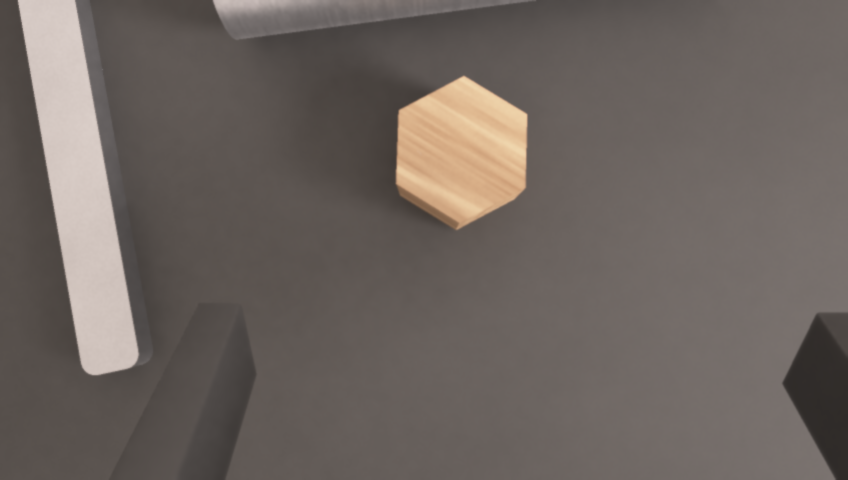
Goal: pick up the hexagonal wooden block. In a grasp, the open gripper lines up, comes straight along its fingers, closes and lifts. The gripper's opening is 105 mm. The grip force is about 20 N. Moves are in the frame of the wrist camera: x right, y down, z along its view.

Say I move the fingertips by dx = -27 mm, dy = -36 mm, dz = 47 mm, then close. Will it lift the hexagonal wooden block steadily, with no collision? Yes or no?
Yes

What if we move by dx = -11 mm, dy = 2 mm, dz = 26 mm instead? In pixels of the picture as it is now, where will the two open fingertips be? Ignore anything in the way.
[231, 330] and [685, 337]

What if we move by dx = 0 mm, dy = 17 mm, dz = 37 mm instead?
[289, 384] and [712, 391]

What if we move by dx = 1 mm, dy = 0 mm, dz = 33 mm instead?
[288, 320] and [722, 327]
